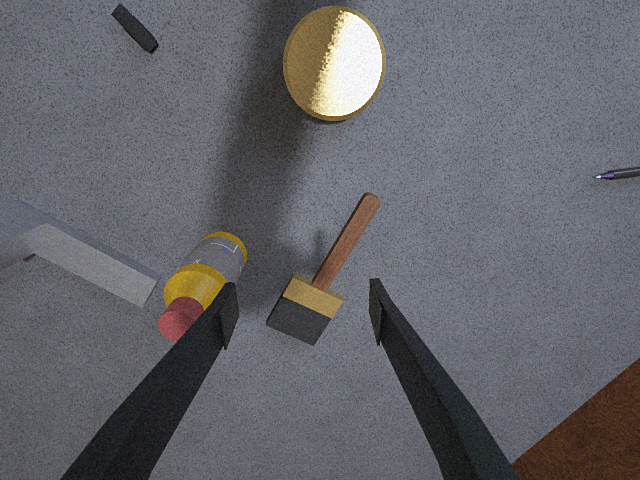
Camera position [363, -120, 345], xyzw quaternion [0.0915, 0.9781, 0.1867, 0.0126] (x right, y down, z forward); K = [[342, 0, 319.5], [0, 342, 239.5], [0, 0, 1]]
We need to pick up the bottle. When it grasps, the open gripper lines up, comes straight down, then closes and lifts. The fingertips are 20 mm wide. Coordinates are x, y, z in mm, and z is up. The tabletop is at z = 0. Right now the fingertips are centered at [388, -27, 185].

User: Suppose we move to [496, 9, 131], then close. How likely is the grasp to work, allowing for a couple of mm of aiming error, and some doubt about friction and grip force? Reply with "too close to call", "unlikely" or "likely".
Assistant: too close to call

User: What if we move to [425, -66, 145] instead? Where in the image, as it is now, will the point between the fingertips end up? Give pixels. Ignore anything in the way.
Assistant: [232, 218]

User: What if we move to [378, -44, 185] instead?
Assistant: [314, 265]
